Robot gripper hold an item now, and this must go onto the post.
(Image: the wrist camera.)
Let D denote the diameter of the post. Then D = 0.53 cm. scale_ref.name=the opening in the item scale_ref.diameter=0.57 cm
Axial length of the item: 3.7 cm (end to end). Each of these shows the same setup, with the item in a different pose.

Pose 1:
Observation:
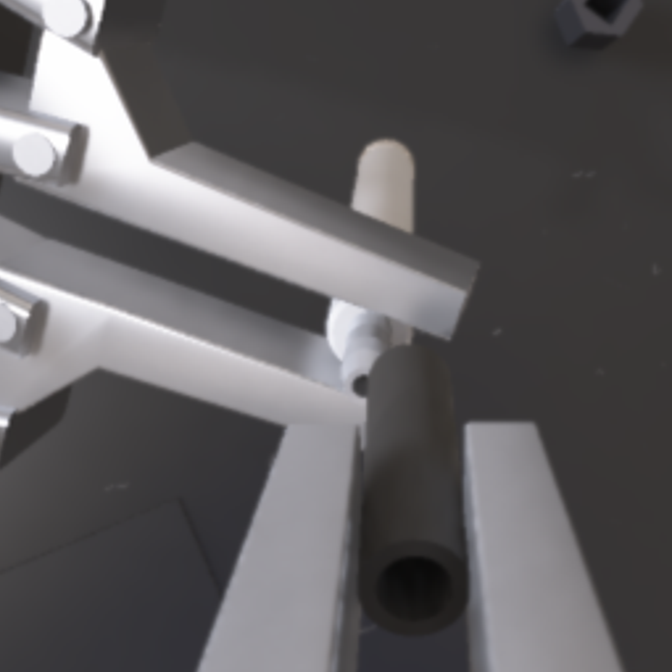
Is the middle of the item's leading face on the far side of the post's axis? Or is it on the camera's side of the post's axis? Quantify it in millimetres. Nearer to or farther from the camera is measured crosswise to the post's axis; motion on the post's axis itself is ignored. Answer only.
camera's side, 2 mm
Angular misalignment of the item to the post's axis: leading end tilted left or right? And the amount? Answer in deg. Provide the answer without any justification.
left, 1°
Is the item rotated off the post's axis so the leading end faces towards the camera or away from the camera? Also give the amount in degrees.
towards, 2°
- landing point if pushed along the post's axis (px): [409, 375]
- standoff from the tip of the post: 2 mm

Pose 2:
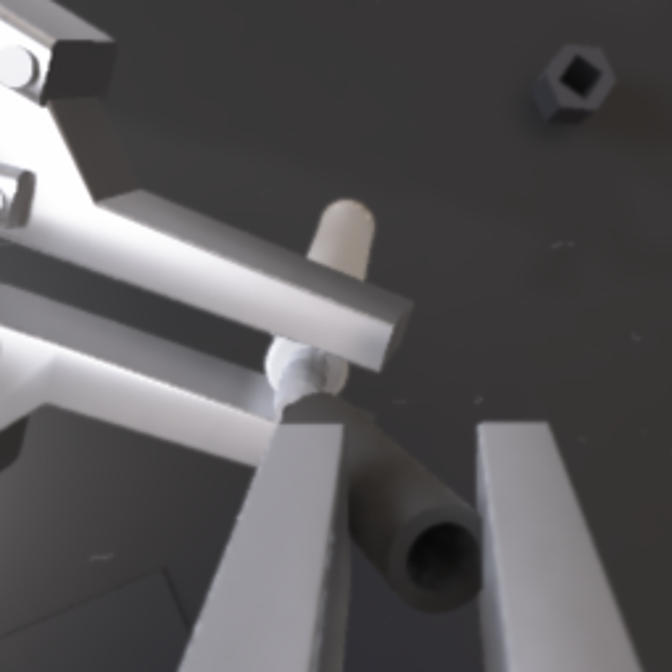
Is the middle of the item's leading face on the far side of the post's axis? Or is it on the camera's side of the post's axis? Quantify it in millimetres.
camera's side, 2 mm
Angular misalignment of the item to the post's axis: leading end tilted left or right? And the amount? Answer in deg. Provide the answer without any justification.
left, 17°
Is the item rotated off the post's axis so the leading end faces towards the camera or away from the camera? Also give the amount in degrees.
away, 10°
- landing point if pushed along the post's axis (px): [323, 405]
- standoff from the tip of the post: 8 mm
